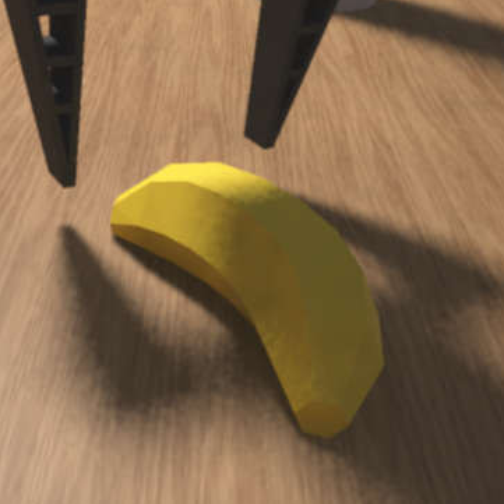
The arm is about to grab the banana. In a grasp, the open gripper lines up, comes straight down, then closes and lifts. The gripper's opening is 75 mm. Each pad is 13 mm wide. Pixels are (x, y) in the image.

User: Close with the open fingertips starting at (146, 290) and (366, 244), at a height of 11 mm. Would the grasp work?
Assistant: Yes
